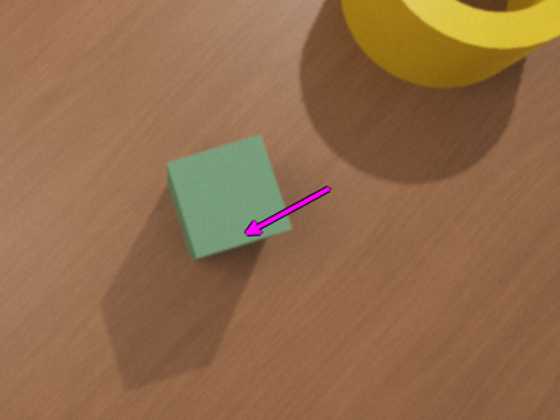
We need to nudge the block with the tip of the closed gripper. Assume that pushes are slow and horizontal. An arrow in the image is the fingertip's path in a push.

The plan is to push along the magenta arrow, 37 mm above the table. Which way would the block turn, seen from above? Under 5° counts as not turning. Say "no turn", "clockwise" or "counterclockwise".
clockwise
